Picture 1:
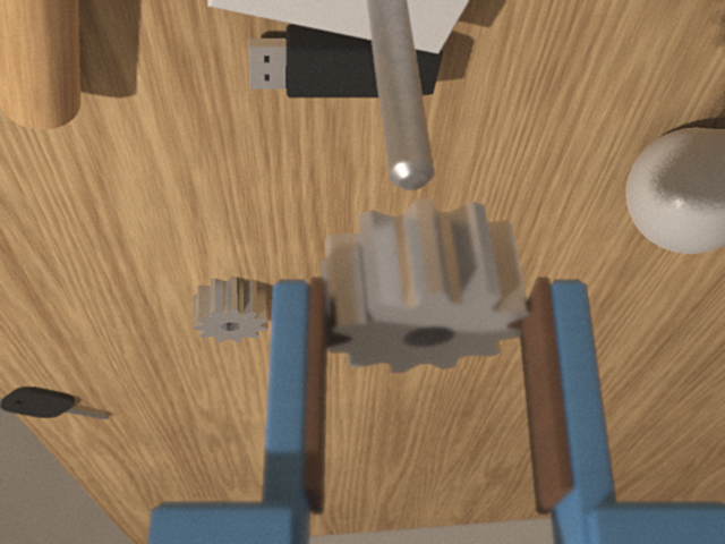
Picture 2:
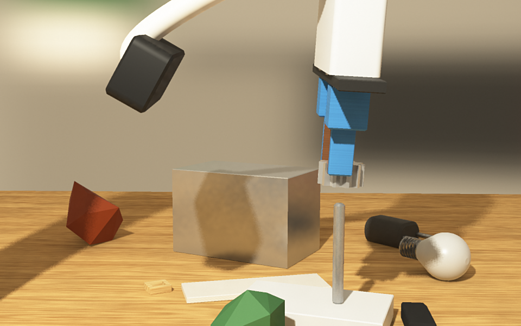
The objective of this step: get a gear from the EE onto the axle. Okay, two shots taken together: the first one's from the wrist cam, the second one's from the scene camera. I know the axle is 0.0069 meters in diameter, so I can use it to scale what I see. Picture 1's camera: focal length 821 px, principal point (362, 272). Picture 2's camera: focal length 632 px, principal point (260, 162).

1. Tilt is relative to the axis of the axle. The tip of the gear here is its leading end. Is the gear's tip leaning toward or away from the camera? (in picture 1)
It's leaning toward the camera.
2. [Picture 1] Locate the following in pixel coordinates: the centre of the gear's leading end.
(417, 250)
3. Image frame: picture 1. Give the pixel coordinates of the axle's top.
(412, 182)
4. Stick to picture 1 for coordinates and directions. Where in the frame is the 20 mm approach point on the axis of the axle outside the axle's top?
(429, 300)
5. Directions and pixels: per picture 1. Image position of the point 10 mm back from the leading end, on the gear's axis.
(425, 314)
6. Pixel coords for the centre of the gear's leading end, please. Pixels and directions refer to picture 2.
(340, 184)
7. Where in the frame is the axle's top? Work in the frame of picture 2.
(339, 203)
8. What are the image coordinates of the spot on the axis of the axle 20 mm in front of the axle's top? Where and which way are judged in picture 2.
(340, 170)
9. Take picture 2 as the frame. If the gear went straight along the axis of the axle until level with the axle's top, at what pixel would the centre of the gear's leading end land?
(339, 203)
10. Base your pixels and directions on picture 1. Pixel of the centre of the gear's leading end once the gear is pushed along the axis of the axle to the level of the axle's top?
(407, 183)
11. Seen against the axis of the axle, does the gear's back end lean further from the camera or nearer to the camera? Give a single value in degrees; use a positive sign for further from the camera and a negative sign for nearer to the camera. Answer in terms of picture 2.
1
